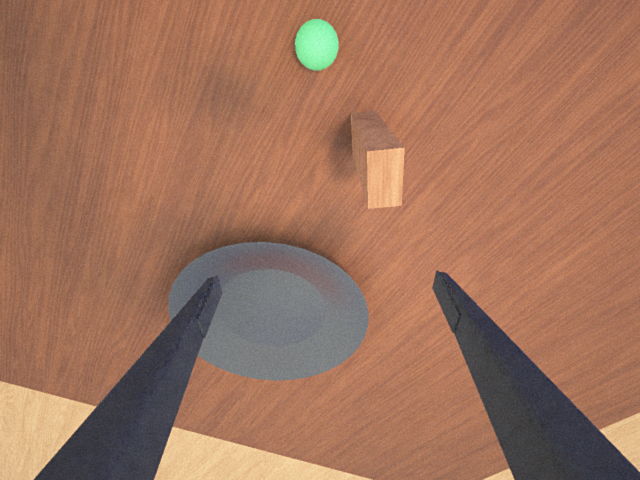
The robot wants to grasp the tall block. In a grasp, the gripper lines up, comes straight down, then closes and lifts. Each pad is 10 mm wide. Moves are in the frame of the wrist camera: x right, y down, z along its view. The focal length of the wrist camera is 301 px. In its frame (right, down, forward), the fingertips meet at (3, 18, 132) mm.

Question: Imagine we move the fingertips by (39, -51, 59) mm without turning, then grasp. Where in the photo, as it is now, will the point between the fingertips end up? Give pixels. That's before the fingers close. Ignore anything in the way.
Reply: (386, 189)

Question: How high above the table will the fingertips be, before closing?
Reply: 106 mm

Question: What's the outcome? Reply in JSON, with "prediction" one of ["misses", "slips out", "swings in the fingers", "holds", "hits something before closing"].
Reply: {"prediction": "holds"}
